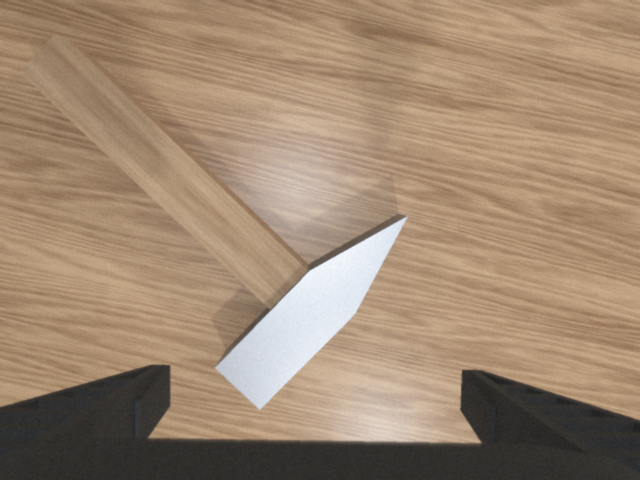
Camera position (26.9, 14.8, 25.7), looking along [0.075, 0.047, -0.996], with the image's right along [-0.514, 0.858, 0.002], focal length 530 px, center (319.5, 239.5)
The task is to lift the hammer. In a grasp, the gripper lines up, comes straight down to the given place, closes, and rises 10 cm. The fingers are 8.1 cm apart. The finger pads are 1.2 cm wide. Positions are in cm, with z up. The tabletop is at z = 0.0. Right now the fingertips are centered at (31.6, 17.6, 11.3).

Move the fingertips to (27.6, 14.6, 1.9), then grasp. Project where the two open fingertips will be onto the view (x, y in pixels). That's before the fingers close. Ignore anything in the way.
(215, 201) and (396, 204)

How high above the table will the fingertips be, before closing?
1.9 cm

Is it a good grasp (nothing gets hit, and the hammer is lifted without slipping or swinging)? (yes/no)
no

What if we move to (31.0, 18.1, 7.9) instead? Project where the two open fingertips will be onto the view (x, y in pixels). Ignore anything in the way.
(220, 340) and (457, 344)

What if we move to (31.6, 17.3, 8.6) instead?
(187, 351) and (432, 355)

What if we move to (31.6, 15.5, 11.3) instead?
(107, 349) and (399, 353)
